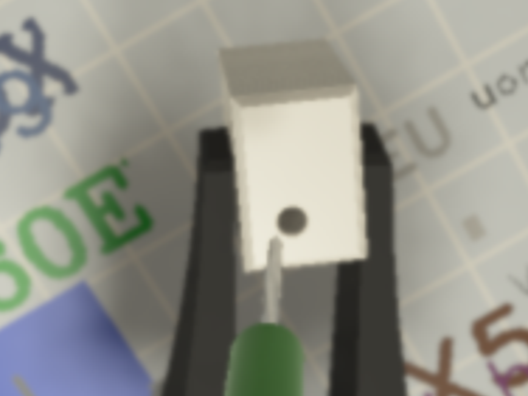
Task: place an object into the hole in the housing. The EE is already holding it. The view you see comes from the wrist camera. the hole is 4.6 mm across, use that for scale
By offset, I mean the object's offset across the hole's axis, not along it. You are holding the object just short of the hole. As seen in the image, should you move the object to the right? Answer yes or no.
Yes
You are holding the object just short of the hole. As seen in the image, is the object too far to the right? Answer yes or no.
No
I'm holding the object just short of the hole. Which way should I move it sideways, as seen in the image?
Right.
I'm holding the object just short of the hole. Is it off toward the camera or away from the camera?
It's off toward the camera.
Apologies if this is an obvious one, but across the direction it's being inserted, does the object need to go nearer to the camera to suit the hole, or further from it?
further
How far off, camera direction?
6 mm too close to the camera.
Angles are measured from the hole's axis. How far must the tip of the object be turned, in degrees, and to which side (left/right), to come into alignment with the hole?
7 degrees, left
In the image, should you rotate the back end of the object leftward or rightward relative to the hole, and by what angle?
Rightward, 7°
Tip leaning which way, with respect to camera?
Away from the camera.
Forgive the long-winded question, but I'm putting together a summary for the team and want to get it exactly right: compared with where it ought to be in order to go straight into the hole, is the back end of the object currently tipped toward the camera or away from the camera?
Toward
